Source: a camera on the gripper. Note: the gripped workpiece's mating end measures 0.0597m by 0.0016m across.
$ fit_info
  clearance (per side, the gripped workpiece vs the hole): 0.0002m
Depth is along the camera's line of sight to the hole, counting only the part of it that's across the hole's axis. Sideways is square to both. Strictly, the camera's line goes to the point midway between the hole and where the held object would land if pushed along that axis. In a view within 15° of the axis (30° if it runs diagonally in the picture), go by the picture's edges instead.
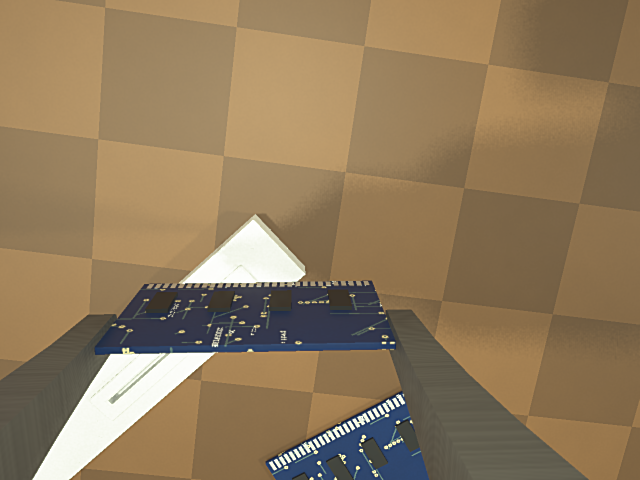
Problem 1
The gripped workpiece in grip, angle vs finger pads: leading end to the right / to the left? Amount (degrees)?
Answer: 0.0°
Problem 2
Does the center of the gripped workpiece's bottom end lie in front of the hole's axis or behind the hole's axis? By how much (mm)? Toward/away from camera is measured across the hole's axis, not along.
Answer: 39 mm in front
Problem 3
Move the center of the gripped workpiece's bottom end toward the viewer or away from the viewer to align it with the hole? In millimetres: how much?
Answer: 39 mm away
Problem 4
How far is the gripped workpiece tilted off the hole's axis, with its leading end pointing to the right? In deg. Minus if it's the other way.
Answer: 0.0
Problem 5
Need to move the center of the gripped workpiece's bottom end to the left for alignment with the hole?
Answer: Yes
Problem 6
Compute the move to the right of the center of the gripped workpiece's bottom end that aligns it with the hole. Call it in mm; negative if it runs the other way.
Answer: -17
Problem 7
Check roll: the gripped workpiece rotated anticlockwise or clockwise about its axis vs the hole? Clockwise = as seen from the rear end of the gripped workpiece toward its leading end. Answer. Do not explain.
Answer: Clockwise
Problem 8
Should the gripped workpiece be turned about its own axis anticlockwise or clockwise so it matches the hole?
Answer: Anticlockwise
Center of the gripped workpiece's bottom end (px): (259, 284)
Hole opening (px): (174, 346)
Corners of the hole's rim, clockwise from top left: (108, 400), (238, 285), (242, 290), (112, 404)
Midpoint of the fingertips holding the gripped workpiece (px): (252, 324)
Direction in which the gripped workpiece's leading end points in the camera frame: [-0.04, -0.24, 0.97]
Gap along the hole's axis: 30 mm
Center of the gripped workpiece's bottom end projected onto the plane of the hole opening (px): (265, 254)
